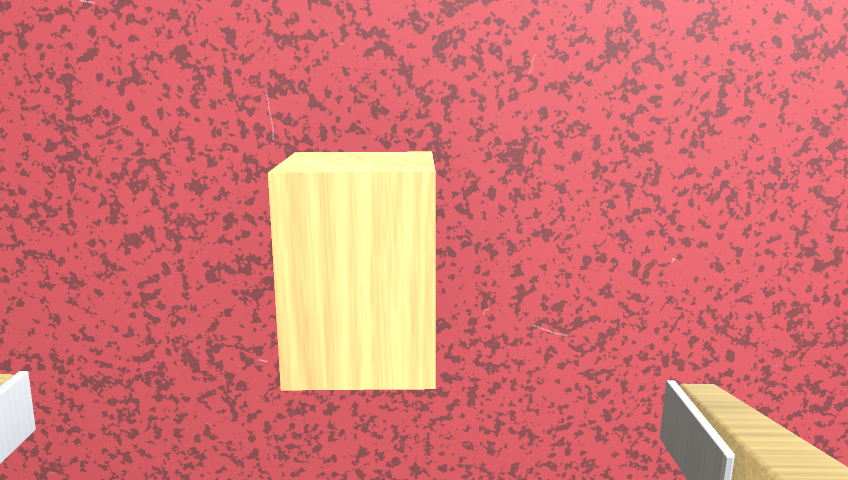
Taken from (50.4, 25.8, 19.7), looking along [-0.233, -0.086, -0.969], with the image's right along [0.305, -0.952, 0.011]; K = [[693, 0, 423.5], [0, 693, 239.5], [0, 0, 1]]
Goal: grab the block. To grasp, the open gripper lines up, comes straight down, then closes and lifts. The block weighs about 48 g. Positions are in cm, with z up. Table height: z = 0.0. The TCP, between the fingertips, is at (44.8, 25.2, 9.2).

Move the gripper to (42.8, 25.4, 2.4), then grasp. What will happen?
It's held firmly, and lifts cleanly.

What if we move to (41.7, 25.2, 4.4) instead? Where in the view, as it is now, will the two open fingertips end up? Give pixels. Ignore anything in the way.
(115, 419) and (546, 425)
